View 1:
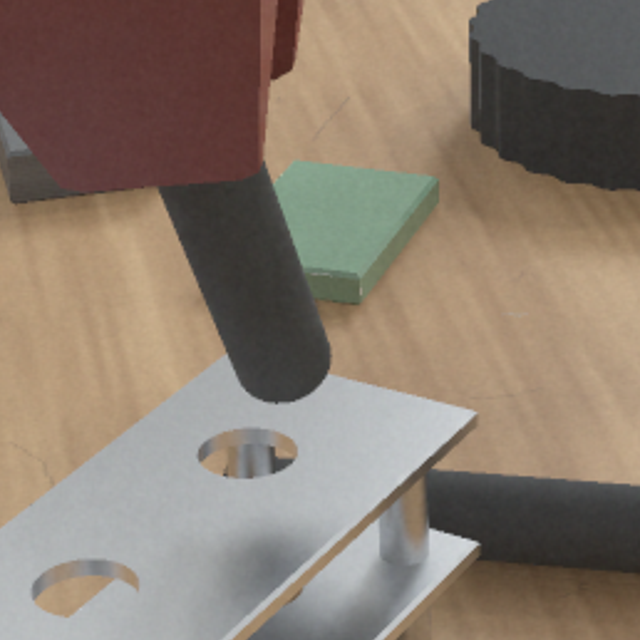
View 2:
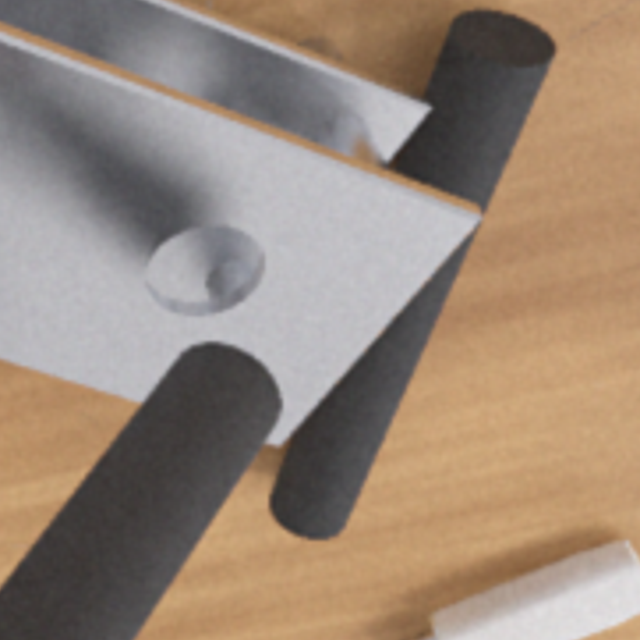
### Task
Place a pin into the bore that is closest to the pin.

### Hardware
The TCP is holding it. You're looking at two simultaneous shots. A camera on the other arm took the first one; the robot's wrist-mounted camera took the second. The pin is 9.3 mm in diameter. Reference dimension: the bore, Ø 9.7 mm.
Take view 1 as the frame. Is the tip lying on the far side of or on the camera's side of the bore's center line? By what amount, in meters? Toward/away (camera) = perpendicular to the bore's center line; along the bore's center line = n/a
Camera's side, 0.0002 m
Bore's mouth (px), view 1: [247, 452]
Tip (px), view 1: [283, 360]
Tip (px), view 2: [225, 392]

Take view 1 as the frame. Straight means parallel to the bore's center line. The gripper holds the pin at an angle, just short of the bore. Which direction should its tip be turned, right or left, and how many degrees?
Left, 10 degrees
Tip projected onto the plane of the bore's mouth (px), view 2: [203, 307]
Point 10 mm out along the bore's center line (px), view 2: [227, 357]
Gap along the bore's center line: 0.0100 m
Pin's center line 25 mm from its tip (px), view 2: [83, 591]
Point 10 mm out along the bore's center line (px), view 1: [242, 360]
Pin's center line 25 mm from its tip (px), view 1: [230, 223]
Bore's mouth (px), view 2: [205, 272]
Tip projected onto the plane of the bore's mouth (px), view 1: [287, 452]

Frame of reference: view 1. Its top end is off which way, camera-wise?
Toward the camera.

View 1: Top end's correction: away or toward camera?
away

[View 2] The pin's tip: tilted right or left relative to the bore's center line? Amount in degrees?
Right, 30°

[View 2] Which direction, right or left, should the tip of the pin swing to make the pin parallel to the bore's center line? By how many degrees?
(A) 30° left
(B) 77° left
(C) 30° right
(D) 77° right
A

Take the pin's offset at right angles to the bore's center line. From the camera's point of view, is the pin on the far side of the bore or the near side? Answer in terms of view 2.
The far side

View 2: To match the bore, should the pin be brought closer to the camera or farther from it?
Closer
